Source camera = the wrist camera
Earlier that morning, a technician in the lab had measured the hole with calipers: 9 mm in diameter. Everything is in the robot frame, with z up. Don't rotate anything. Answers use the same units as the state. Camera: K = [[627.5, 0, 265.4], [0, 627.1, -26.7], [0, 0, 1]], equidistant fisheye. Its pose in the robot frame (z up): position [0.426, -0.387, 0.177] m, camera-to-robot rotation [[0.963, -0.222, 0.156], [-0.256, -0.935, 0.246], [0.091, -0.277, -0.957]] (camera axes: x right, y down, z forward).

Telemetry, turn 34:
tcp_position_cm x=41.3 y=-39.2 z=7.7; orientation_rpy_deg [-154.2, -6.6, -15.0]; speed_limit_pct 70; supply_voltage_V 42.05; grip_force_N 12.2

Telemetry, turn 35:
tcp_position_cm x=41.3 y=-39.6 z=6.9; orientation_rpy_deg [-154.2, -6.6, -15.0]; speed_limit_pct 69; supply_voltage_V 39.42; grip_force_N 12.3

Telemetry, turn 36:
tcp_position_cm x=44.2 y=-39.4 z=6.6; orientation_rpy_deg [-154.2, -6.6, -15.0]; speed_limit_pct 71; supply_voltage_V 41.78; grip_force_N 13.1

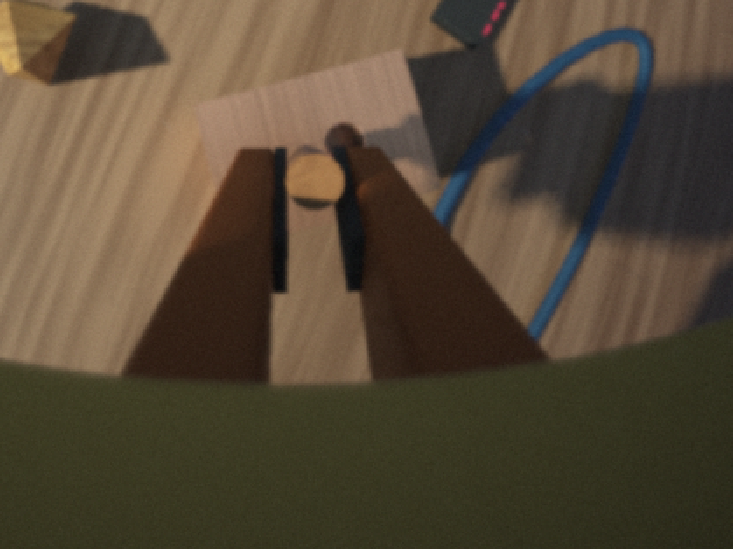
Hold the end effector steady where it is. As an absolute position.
x=44.2 y=-39.4 z=6.6

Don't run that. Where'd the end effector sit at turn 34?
x=41.3 y=-39.2 z=7.7

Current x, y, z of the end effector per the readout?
x=44.2 y=-39.4 z=6.6
